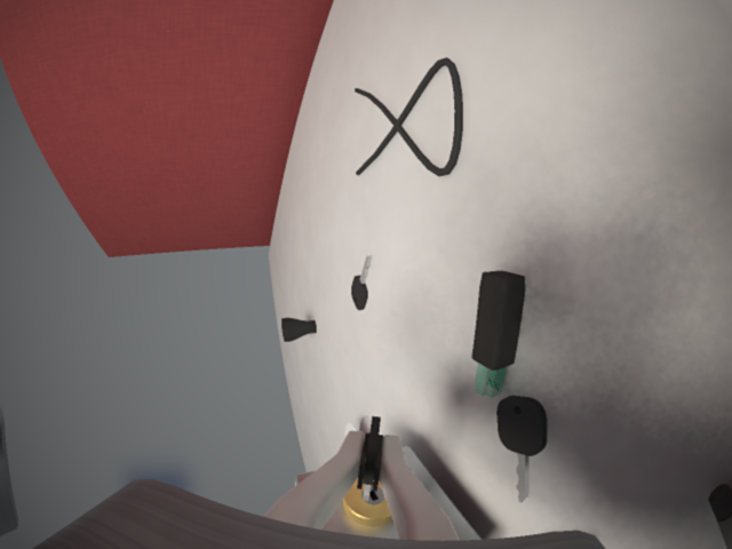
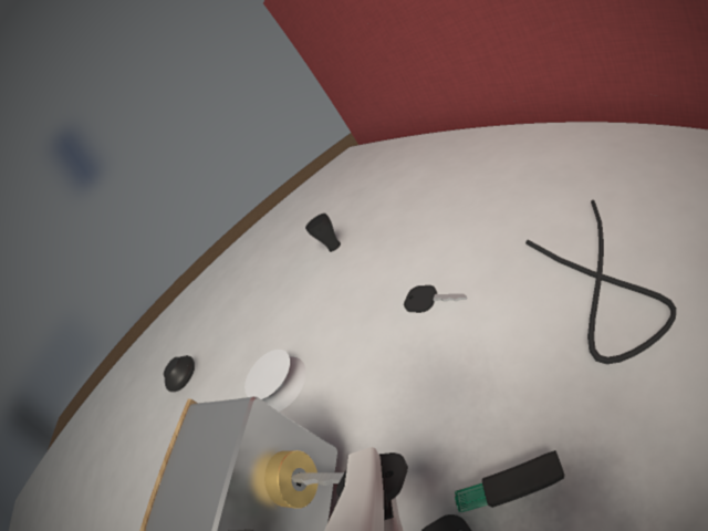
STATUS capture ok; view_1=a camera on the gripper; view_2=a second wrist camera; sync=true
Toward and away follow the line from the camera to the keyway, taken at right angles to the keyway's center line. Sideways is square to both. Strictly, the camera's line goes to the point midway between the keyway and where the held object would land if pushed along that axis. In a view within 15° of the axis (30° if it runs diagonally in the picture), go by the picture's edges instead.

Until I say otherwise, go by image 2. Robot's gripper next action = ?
Turn the gripped key 30° counterclockwise, as seen from its tail end. Shift the gripped key 5 mm away from the camera. Then slide it straight in.
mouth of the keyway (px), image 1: (373, 495)
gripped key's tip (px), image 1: (365, 499)
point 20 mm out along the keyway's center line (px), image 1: (376, 474)
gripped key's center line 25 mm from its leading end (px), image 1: (369, 472)
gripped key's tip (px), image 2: (293, 478)
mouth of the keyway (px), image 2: (299, 479)
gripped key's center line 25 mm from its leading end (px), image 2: (338, 479)
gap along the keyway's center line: 0 mm
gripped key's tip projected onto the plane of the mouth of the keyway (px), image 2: (293, 478)
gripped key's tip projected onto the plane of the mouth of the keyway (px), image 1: (365, 499)
